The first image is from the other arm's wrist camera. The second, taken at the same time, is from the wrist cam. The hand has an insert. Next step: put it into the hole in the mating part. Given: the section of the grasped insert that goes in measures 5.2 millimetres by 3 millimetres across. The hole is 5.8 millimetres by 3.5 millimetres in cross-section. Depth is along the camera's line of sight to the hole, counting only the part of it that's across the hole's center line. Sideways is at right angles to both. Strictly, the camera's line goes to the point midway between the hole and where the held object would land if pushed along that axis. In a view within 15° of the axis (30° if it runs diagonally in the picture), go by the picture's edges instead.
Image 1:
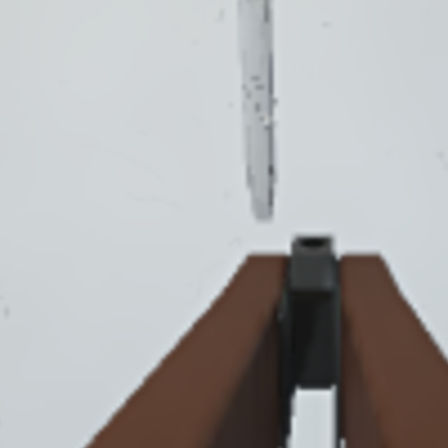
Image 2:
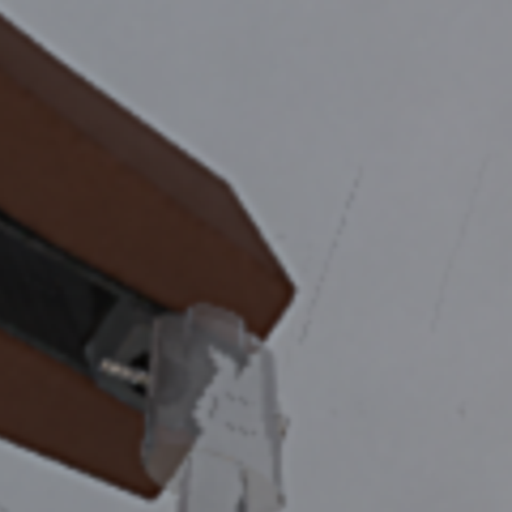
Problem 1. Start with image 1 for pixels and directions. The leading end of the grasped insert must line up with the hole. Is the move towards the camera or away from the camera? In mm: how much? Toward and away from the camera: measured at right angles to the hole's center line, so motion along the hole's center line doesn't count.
Away, 0.6 mm
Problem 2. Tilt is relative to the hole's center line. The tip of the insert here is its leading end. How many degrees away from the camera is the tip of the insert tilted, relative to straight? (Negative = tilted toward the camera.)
16°
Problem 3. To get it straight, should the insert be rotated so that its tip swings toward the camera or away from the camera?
Toward the camera
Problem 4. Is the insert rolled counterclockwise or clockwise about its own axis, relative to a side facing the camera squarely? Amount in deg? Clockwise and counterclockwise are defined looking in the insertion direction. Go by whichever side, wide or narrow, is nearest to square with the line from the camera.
Unclear from this view: somewhere between 35 degrees clockwise and 27 degrees counterclockwise. A closer look or another angle would help.
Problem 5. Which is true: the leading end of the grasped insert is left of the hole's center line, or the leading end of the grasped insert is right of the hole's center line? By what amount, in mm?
Left, 8.0 mm
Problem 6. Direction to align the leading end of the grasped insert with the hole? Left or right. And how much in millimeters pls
Right, 8.0 mm
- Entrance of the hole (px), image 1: [313, 242]
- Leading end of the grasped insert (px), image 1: [261, 214]
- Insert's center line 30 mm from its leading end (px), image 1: [255, 29]
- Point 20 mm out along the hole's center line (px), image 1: [312, 115]
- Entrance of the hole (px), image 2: [158, 379]
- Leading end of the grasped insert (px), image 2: [214, 323]
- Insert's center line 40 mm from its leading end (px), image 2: [213, 508]
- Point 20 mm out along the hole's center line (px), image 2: [210, 499]
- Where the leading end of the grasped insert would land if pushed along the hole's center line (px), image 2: [202, 297]
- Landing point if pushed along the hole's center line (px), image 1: [262, 244]
